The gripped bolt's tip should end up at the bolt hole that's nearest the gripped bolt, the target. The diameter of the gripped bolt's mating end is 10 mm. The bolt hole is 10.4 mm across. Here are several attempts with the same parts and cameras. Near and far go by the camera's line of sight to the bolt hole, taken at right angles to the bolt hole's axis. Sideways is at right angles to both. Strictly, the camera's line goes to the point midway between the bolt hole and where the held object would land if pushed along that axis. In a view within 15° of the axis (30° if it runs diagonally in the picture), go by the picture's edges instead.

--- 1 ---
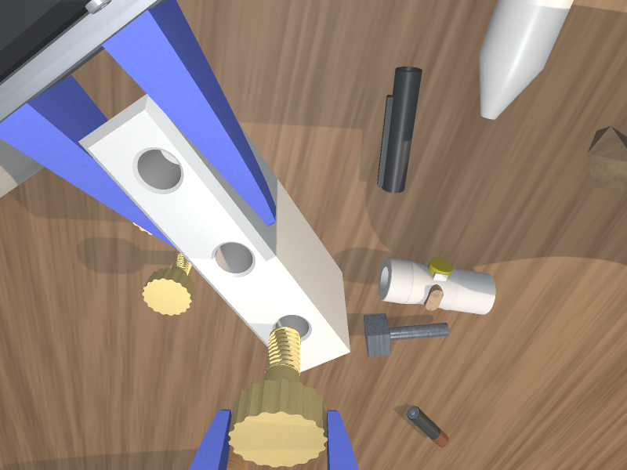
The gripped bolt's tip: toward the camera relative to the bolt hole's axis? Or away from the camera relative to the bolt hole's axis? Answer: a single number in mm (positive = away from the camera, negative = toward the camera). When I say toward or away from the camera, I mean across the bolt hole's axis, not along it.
3.0
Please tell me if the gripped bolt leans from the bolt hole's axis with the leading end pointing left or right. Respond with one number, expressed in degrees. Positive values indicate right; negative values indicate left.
-0.3
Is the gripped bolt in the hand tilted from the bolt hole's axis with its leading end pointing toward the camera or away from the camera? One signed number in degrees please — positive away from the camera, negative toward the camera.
-1.3
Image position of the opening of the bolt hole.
(292, 329)

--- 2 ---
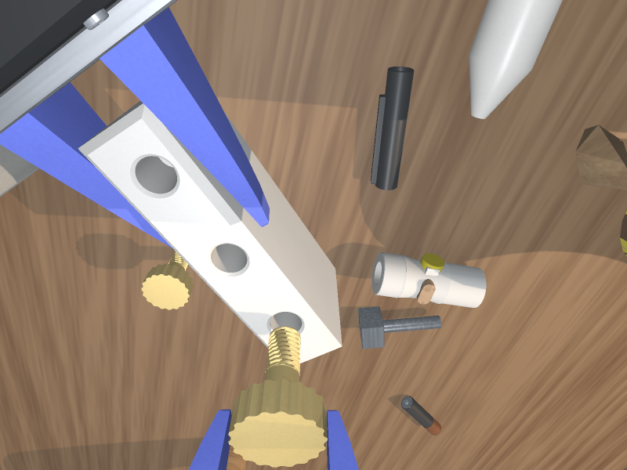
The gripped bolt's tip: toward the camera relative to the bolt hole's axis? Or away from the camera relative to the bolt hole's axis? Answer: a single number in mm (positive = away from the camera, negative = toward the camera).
0.0
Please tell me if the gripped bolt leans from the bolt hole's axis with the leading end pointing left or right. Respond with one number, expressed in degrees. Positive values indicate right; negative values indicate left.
0.0
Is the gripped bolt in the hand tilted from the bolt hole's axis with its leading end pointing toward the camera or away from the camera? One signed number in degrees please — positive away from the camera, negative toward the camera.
0.0
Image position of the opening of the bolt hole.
(285, 325)

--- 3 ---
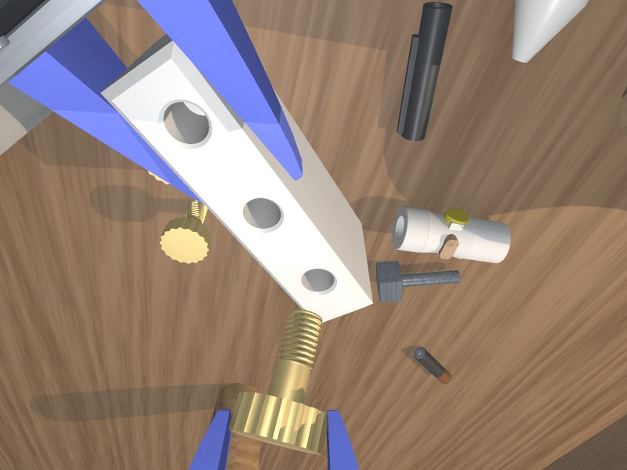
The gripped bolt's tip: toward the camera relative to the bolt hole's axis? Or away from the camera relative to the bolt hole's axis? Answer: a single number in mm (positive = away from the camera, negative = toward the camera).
0.5
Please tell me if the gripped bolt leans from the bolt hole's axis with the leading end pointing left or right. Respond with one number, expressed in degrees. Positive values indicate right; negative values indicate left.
12.8
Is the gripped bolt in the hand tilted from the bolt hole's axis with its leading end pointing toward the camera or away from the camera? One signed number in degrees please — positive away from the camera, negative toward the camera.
-19.2
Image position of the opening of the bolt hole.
(317, 282)

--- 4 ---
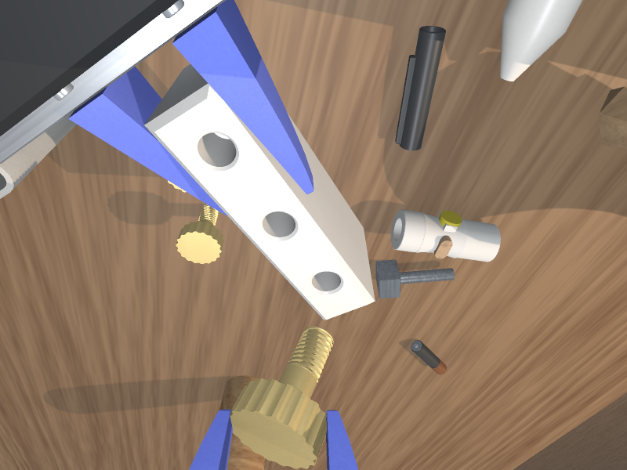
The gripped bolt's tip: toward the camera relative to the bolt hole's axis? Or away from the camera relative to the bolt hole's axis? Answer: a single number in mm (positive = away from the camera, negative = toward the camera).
-2.5
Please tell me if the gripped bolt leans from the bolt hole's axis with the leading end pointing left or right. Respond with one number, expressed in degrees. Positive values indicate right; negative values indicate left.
21.5
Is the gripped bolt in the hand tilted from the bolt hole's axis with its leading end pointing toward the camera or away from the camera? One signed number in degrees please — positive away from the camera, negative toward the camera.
3.9
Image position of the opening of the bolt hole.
(326, 283)

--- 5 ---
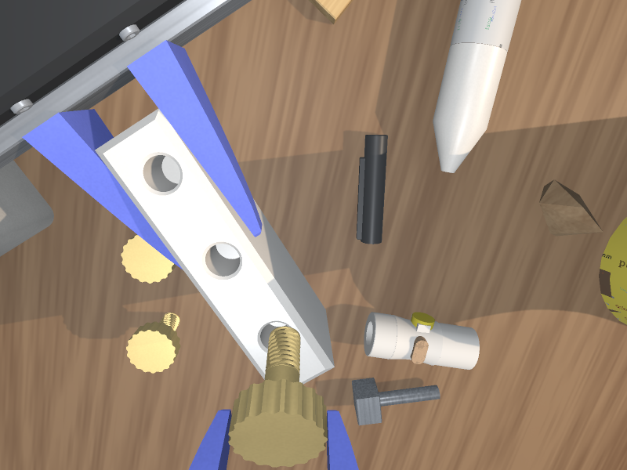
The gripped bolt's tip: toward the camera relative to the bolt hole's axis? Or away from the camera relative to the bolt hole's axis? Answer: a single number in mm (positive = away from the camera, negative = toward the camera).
-1.9
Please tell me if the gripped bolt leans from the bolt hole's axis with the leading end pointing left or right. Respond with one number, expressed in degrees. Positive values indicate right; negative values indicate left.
0.1
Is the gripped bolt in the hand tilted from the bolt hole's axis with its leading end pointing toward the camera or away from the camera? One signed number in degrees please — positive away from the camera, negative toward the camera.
-17.9
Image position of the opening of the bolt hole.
(276, 338)

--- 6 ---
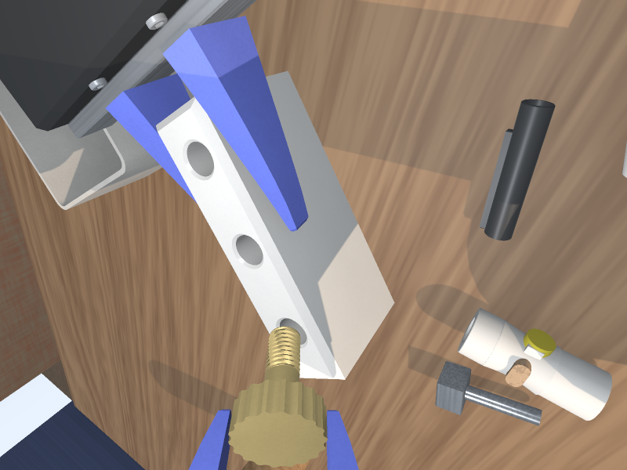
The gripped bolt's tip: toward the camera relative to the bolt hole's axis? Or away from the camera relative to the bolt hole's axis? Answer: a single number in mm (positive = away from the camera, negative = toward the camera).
-1.6
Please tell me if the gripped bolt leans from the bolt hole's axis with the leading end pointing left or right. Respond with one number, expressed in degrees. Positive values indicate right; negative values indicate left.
-27.6
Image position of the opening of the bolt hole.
(291, 333)
